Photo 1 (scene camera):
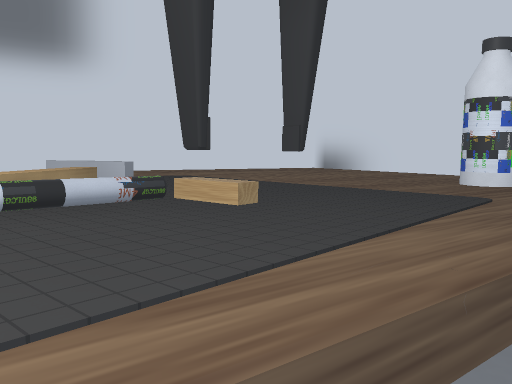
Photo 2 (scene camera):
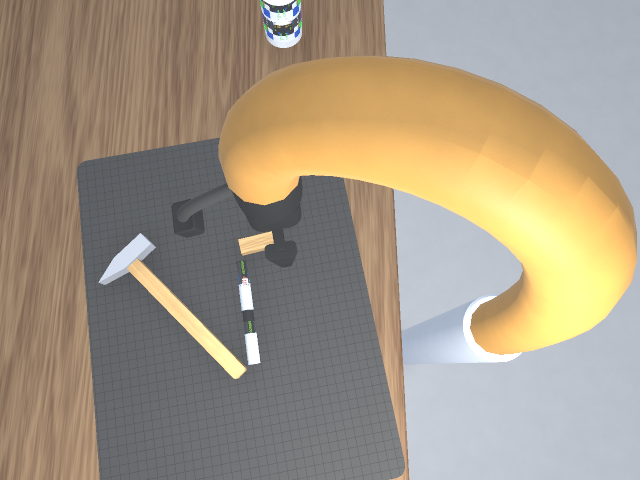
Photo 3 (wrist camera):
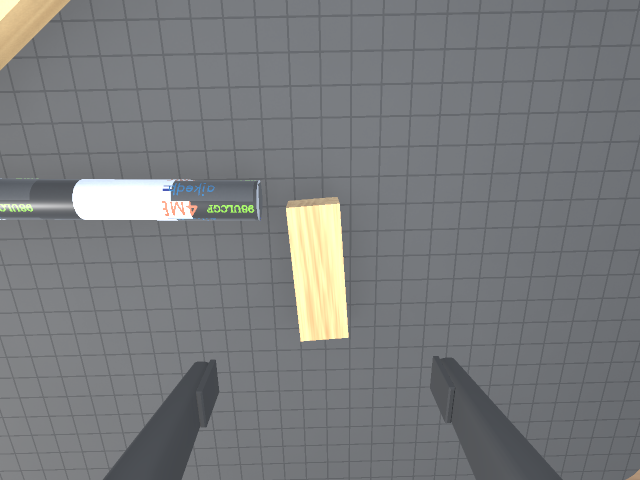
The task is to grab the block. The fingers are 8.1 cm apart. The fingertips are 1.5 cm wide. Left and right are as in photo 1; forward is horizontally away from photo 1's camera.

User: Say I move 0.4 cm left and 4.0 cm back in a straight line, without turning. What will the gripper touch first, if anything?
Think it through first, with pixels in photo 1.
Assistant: Path of the gripper's tip: [250, 150] to [243, 150]
Height above the table: 3.4 cm to 3.4 cm
Nothing is in the way.
Answer: Nothing
